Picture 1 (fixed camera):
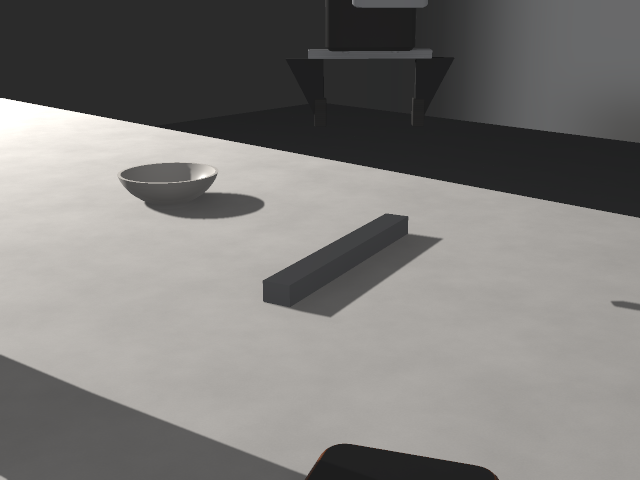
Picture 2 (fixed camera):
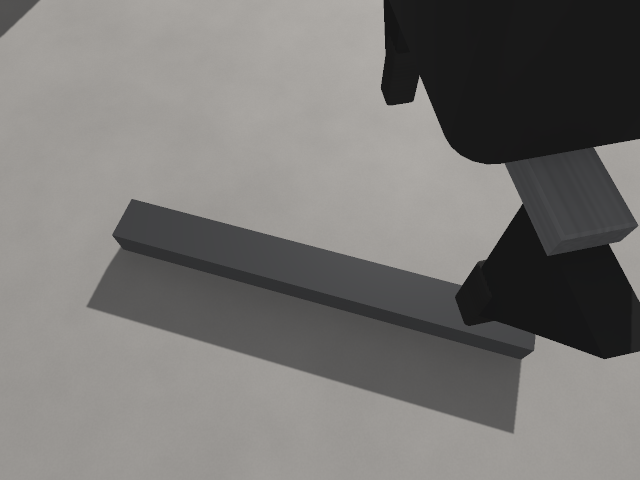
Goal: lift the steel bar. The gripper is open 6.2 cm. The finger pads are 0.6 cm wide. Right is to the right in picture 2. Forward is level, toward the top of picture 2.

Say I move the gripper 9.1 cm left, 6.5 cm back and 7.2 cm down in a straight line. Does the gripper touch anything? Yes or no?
No
